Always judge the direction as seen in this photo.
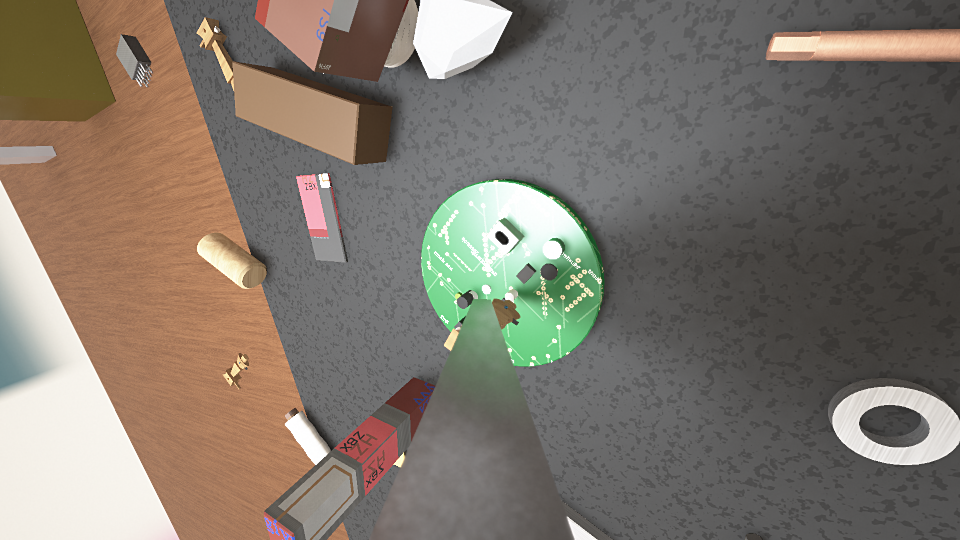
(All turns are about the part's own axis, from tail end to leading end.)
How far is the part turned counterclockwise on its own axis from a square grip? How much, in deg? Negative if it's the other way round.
-24
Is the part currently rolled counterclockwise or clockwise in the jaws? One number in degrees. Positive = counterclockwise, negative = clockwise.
-24
